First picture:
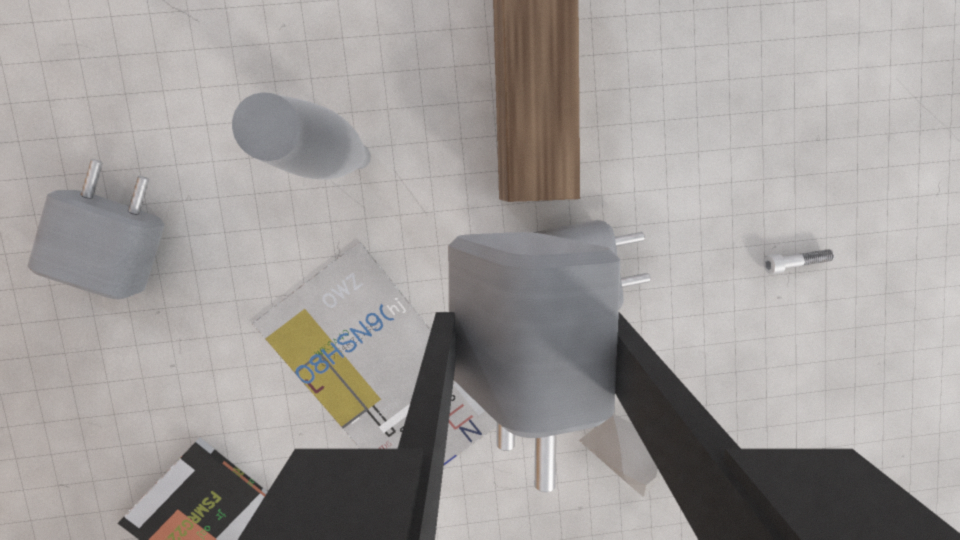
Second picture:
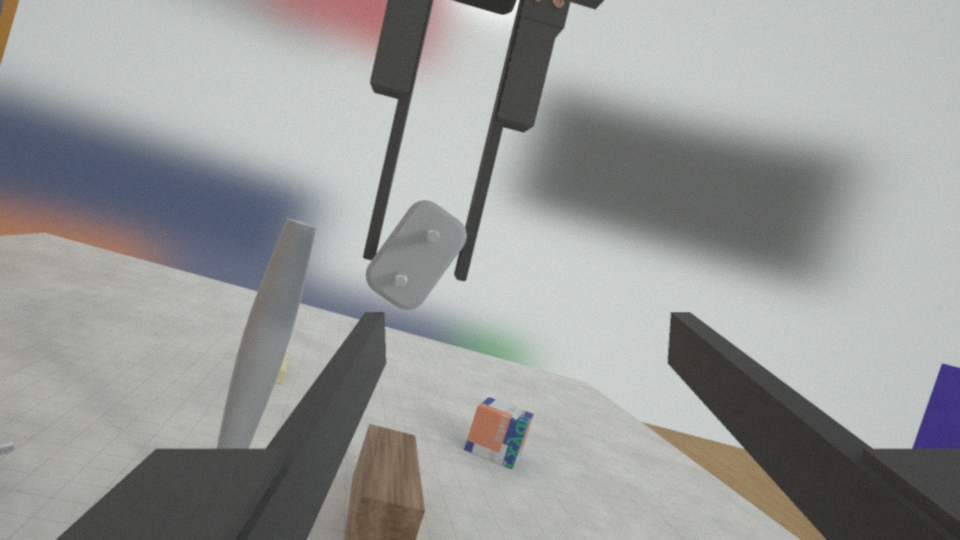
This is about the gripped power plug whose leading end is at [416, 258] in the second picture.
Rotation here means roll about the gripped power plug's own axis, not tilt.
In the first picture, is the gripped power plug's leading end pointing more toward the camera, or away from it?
Away
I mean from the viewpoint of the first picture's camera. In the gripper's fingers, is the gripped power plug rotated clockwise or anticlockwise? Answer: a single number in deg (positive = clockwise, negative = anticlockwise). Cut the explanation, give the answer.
-22.5
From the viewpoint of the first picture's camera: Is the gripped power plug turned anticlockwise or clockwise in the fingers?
Anticlockwise
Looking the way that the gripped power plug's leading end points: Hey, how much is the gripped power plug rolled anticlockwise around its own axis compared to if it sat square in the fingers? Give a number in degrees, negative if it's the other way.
22.5
